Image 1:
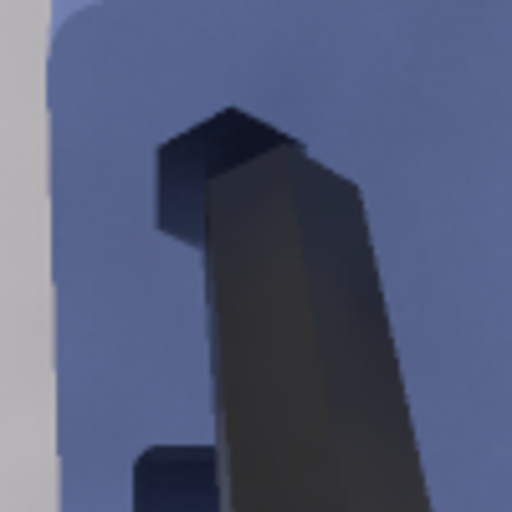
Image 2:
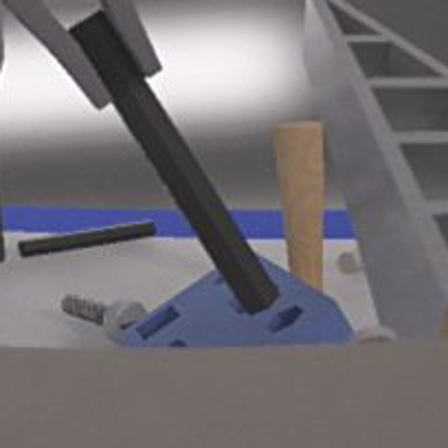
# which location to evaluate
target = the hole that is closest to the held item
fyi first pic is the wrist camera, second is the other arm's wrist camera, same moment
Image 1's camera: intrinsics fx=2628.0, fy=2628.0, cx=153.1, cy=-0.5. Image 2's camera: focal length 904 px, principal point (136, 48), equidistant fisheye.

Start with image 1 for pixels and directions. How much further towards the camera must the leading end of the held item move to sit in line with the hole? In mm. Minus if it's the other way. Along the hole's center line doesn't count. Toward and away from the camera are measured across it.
-0.4

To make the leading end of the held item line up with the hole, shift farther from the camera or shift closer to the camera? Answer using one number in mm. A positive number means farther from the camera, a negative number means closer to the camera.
0.4

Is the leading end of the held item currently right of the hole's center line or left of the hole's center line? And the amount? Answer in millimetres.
right, 3.1 mm

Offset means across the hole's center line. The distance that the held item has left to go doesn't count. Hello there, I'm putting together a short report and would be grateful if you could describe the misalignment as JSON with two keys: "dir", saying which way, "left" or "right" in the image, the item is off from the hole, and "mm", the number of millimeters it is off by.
{"dir": "right", "mm": 3.1}
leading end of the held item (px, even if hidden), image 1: (280, 221)
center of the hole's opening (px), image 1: (232, 187)
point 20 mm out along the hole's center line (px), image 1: (243, 305)
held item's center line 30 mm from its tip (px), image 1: (309, 425)
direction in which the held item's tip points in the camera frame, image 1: [-0.01, -0.31, 0.95]
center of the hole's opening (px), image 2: (284, 319)
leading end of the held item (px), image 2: (262, 303)
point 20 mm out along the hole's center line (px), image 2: (249, 262)
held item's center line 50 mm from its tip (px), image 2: (168, 154)
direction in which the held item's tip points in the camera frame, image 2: [0.53, 0.85, 0.09]
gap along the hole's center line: 8.1 mm
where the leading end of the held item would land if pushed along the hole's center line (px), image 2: (276, 326)
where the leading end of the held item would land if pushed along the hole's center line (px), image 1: (274, 176)
